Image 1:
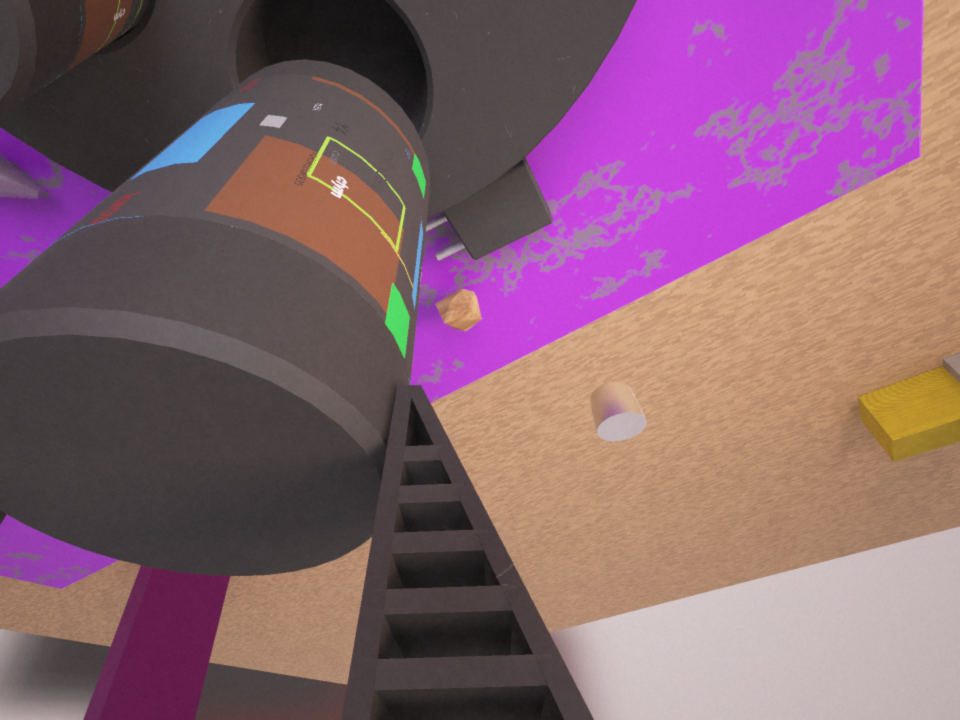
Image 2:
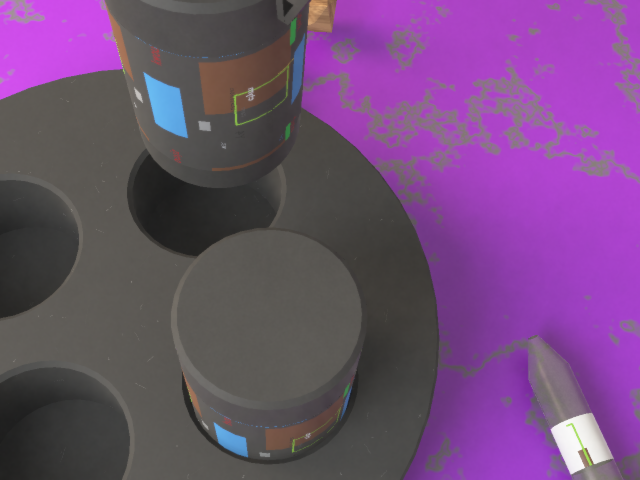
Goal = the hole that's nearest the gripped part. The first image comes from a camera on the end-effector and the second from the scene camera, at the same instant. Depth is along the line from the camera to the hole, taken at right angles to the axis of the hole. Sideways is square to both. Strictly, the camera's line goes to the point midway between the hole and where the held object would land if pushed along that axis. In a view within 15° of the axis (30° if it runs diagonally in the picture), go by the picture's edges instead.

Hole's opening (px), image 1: (334, 90)
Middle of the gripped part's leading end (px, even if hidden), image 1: (327, 174)
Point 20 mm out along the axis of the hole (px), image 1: (327, 112)
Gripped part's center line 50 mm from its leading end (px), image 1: (285, 264)
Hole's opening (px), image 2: (207, 187)
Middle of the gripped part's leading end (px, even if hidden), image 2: (220, 118)
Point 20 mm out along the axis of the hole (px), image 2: (203, 162)
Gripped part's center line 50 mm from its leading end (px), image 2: (213, 43)
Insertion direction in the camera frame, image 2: [-0.05, 0.46, 0.89]
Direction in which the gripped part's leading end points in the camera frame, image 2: [-0.06, 0.38, 0.92]
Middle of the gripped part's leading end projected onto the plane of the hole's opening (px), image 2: (225, 170)
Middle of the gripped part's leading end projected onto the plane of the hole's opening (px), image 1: (340, 124)

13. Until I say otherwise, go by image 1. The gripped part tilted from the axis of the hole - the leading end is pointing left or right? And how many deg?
Right, 5°

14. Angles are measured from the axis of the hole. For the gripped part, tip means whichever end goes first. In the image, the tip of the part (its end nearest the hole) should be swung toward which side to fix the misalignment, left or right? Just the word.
left

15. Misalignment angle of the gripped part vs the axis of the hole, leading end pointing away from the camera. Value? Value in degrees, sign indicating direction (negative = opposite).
1

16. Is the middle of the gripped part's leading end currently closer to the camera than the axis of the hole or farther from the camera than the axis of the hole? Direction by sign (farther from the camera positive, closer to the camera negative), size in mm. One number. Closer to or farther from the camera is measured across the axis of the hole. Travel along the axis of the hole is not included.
10.4

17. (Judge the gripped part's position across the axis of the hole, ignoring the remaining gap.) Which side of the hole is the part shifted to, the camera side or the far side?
The far side, 10.4 mm.

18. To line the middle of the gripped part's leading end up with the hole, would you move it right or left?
Left

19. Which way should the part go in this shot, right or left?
It should go left.

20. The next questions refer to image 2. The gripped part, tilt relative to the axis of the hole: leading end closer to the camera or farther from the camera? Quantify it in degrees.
Farther, 5°
